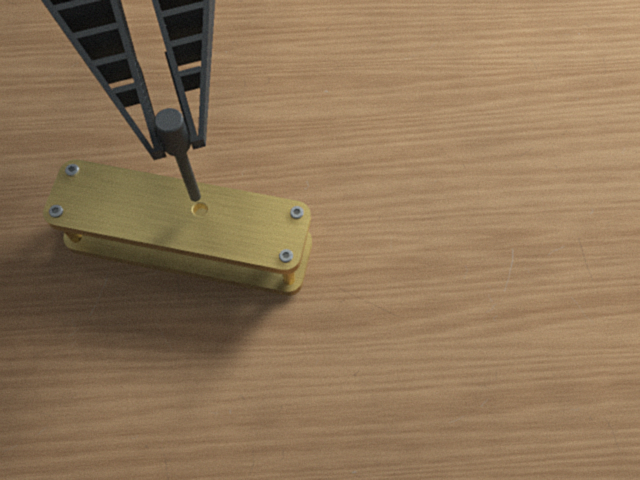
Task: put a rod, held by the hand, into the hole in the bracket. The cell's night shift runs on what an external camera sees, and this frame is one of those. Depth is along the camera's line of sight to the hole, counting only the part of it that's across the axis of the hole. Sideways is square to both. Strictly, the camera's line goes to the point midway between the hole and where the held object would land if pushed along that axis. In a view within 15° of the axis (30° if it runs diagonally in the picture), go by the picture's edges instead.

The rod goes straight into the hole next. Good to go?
Yes. It's lined up and straight, so guide it straight in.
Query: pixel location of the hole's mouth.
(199, 209)
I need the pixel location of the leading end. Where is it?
(195, 196)
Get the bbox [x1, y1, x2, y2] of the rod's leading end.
[189, 191, 201, 201]
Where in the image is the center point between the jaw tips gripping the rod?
(178, 149)
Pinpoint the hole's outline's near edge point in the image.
(201, 215)
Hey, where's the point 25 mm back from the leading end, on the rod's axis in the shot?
(184, 164)
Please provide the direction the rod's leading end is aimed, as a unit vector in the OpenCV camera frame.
[0.00, 0.40, 0.91]
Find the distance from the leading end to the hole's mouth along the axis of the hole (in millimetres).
11.0 mm
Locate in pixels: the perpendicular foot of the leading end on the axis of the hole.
(195, 196)
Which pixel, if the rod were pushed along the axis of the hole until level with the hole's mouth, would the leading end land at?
(199, 209)
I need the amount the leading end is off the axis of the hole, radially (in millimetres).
0.0 mm
